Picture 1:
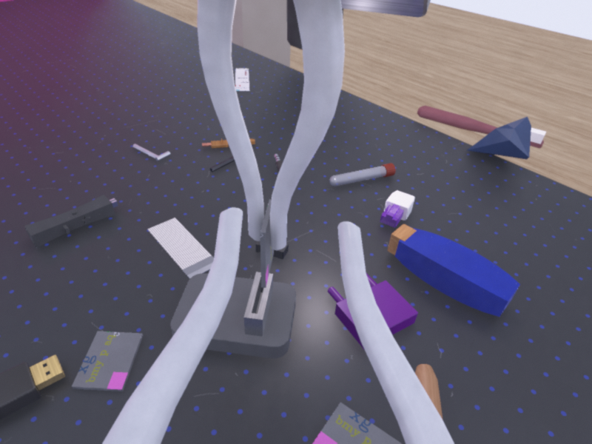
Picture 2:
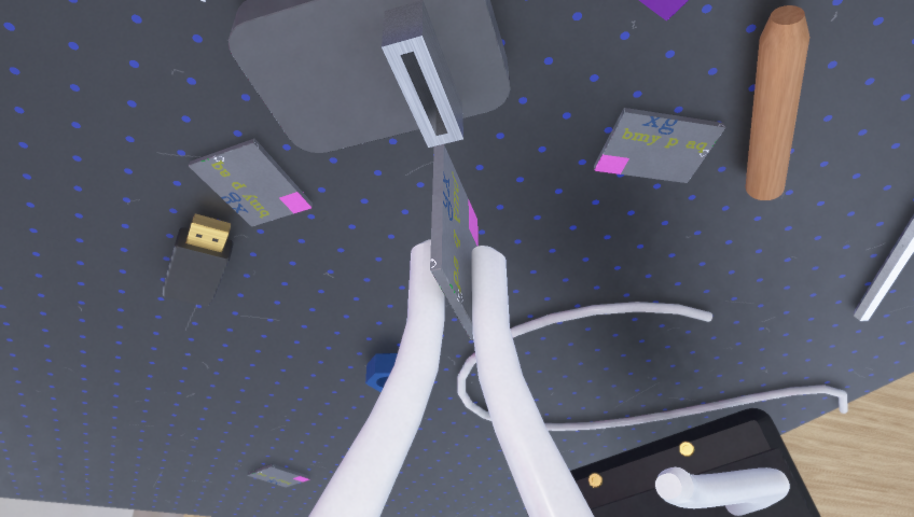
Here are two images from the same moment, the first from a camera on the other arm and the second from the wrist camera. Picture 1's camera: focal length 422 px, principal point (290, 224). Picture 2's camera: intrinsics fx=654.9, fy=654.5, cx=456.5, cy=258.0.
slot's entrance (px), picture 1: (259, 294)
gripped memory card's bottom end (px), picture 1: (267, 269)
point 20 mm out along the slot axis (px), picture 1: (258, 267)
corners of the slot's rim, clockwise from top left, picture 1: (260, 276), (266, 277), (257, 313), (251, 313)
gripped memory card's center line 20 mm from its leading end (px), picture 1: (267, 236)
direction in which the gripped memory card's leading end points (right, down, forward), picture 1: [-0.03, 0.79, 0.61]
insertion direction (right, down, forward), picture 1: [-0.03, 0.77, 0.64]
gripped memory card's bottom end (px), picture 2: (457, 184)
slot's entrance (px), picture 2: (425, 96)
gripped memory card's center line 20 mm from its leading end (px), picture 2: (457, 256)
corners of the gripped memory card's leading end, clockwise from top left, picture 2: (434, 145), (443, 143), (477, 218), (468, 220)
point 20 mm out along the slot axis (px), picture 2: (424, 156)
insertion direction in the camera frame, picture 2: [-0.02, -0.80, 0.60]
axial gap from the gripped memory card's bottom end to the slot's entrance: 25.0 mm
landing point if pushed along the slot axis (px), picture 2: (454, 108)
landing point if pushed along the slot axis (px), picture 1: (267, 303)
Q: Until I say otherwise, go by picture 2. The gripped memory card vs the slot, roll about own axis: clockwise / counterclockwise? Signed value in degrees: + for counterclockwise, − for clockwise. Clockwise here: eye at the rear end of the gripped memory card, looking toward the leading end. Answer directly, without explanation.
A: 1
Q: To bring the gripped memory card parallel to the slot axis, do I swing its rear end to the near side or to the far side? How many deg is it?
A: 1° to the far side
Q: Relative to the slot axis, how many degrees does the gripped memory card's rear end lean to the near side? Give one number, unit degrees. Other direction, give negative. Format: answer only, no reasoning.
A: 1
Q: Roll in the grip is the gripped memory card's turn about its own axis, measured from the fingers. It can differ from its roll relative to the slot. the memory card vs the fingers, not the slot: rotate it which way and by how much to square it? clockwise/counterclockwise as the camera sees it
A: clockwise, 29°
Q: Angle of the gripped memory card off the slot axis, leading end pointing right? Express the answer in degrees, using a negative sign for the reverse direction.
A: 1
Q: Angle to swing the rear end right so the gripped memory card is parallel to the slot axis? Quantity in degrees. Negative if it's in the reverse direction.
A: 1
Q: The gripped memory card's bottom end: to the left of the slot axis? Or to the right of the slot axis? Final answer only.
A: right
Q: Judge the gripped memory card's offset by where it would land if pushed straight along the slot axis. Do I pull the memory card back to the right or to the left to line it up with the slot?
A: left
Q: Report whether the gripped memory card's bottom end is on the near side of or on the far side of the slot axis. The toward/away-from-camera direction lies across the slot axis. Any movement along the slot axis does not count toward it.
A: far side
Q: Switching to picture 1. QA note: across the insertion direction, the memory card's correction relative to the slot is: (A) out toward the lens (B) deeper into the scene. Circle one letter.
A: B
